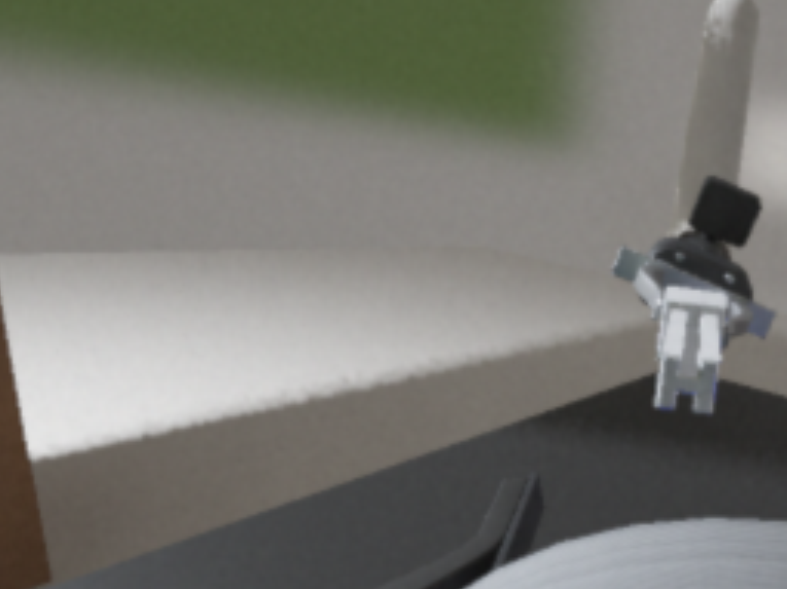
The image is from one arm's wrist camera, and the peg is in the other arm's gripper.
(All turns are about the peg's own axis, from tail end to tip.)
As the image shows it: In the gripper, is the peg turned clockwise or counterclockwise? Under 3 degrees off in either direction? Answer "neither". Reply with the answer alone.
counterclockwise
